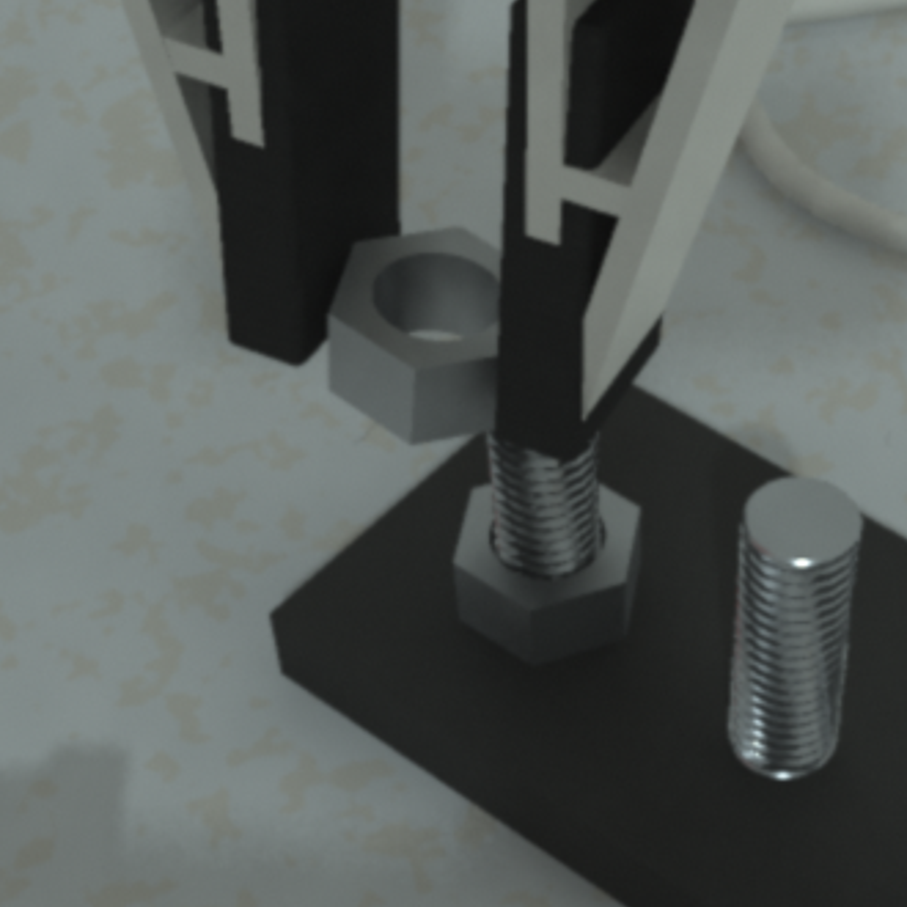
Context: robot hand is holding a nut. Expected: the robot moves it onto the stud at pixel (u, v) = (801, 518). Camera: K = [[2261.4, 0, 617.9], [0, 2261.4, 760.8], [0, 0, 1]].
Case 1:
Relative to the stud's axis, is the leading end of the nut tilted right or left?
left
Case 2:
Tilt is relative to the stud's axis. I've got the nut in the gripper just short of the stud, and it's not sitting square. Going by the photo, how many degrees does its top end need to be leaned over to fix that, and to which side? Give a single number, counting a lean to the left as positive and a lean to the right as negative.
7°
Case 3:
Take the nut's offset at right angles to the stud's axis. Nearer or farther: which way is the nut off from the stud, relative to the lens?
Farther
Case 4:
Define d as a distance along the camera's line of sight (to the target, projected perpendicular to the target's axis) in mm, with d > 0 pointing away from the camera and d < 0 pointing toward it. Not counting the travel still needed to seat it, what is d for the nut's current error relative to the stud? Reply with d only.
15.5
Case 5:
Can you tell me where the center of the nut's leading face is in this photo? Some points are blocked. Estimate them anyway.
(433, 374)
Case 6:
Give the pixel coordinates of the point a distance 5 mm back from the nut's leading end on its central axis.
(436, 328)
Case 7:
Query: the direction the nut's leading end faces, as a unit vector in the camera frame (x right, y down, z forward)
[-0.11, 0.62, 0.78]
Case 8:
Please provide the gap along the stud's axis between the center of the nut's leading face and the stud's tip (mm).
1.3 mm
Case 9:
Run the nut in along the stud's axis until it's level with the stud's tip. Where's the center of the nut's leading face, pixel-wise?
(434, 385)
